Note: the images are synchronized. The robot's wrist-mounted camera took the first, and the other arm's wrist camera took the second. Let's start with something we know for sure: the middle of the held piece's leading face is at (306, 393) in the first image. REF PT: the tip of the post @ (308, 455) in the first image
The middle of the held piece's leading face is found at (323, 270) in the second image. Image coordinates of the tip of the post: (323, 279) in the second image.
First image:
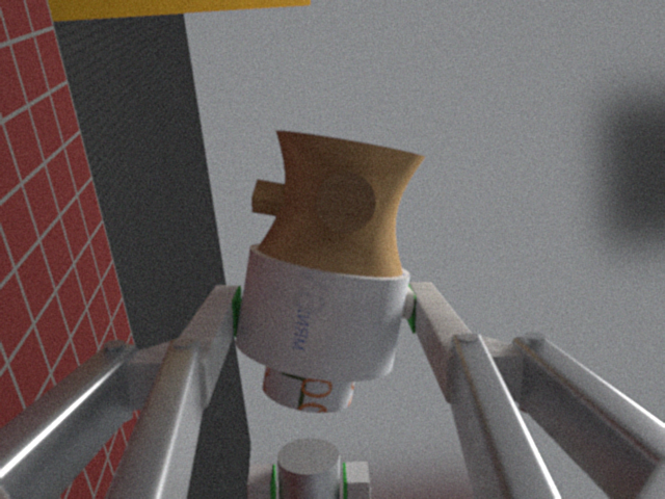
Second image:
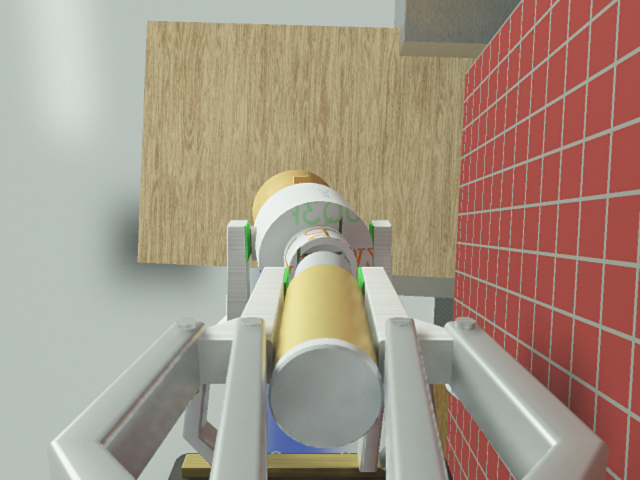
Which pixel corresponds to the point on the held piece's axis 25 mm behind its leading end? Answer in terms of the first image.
(320, 313)

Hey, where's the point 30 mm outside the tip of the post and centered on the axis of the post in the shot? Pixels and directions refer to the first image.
(306, 368)

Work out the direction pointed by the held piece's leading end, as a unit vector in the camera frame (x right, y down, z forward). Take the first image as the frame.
[-0.17, 0.98, 0.13]

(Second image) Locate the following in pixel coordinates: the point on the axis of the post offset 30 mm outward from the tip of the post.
(323, 254)

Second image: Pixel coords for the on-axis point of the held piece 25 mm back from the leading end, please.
(312, 246)

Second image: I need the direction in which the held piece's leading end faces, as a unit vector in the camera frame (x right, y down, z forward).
[0.18, 0.34, -0.92]

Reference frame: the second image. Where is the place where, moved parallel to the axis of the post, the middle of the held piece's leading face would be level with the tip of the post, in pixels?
(323, 291)

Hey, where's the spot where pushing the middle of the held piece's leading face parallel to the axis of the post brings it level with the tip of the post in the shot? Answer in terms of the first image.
(308, 463)

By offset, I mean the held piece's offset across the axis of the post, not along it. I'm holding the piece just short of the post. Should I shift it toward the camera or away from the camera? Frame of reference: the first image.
I should shift it away from the camera.

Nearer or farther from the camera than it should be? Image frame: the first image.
nearer

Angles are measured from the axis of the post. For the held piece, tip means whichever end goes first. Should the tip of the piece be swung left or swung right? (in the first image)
It should be swung right.

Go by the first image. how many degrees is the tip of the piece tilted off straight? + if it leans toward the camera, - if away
+6°

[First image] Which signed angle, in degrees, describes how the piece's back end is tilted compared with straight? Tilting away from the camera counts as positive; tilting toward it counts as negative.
+6°
